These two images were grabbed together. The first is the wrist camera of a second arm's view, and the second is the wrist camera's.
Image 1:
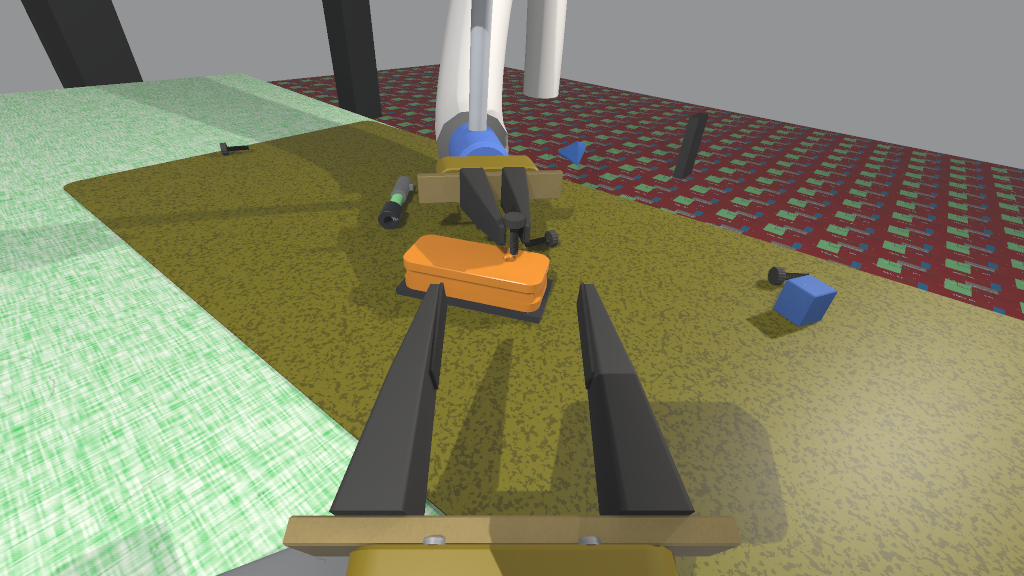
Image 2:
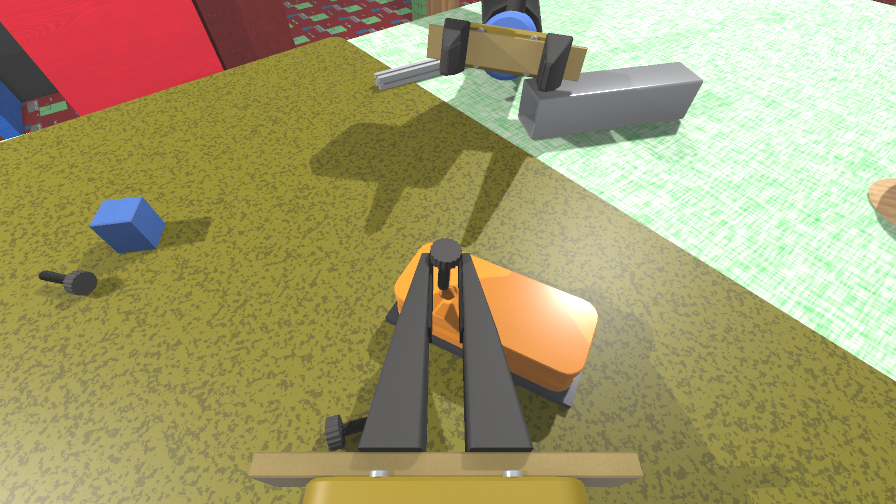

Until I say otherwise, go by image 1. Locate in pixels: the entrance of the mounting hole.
(509, 258)
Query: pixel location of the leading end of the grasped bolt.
(514, 253)
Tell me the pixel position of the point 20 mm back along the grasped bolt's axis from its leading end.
(514, 222)
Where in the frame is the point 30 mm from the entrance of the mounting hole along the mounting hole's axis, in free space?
(512, 211)
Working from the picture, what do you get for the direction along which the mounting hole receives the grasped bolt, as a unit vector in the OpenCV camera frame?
[-0.05, 0.82, 0.57]
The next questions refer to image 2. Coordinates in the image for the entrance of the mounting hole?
(448, 292)
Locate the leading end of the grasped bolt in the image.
(443, 285)
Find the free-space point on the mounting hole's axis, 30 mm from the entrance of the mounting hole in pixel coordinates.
(448, 248)
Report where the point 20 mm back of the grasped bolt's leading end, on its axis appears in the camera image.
(445, 256)
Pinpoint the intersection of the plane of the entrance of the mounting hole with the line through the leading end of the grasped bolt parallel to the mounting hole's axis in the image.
(443, 290)
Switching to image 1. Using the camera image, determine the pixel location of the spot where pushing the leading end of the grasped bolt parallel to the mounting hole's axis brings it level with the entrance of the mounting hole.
(513, 258)
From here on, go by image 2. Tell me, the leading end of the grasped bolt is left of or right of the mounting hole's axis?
Left
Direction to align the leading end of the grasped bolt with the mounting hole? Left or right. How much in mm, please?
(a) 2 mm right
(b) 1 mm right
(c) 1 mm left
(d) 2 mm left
a
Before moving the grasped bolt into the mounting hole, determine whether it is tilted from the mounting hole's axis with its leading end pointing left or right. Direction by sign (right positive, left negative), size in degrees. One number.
-3
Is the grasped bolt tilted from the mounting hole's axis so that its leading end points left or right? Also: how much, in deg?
Left, 3 degrees
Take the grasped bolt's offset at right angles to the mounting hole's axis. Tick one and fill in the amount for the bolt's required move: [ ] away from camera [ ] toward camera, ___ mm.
Toward camera, 1 mm
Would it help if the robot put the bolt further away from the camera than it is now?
No
